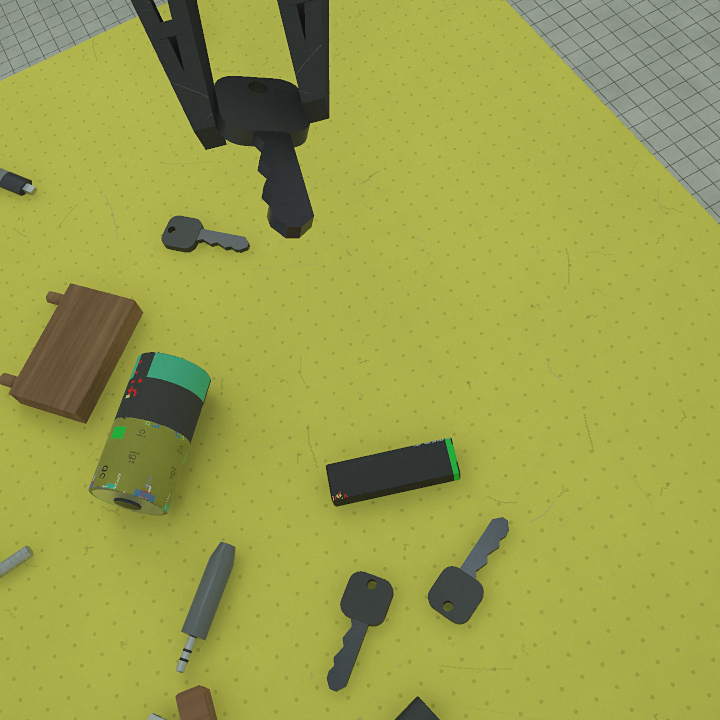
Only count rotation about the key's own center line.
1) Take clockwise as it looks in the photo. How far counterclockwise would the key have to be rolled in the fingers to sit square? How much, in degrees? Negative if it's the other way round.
23
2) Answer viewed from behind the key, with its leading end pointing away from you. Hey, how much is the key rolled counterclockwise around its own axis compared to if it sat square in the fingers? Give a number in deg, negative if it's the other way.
23
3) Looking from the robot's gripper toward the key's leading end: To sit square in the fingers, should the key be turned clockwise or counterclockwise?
clockwise
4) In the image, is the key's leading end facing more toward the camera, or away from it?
toward
